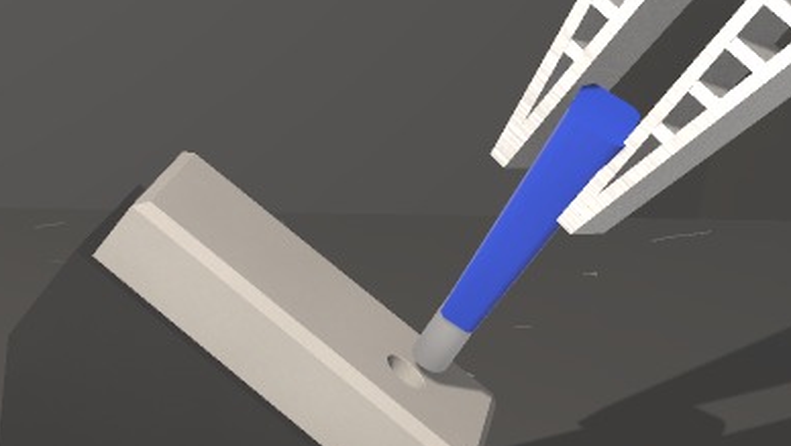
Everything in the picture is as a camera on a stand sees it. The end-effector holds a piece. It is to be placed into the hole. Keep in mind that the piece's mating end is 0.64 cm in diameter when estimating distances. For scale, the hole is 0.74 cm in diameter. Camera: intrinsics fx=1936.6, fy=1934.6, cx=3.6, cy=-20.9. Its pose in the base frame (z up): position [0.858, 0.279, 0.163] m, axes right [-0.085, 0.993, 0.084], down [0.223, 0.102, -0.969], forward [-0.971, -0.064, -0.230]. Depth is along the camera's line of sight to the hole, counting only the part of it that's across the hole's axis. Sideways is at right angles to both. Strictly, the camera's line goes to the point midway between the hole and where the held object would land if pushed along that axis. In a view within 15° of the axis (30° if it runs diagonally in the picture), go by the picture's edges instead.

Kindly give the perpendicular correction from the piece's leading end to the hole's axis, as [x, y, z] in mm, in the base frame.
[3.7, -2.6, 0.9]
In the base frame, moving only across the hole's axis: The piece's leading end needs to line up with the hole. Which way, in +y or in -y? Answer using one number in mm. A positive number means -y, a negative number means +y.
2.6
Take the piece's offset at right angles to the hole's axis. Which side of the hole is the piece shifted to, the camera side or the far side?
The far side, 4.4 mm.
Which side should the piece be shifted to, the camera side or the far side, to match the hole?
The camera side, 4.4 mm.
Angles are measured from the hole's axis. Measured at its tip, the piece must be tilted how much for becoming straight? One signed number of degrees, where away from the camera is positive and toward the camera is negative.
-16.3°
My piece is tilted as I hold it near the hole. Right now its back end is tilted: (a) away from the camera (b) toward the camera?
b
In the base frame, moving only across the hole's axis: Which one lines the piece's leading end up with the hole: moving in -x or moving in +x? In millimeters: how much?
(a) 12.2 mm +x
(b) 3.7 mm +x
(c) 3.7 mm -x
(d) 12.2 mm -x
b
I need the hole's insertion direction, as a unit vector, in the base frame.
[-0.13, -0.48, -0.87]
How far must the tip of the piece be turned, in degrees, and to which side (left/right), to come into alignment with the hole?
4.6 degrees, left
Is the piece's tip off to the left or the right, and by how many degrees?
The right, 4.6°
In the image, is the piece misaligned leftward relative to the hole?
No
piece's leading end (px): x=429, y=357
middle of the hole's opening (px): x=406, y=371
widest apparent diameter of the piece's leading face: 40 px
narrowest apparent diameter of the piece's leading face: 24 px
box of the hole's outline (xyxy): [388, 355, 424, 388]
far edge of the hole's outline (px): x=411, y=365
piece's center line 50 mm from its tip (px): x=581, y=145
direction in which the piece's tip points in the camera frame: [-0.33, 0.75, 0.57]
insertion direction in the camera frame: [-0.54, 0.76, 0.36]
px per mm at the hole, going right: 6.3
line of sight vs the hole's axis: 67.4 deg
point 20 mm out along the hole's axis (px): x=482, y=285
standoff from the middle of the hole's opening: 2.8 mm
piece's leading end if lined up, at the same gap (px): x=416, y=360
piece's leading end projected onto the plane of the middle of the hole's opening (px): x=418, y=369
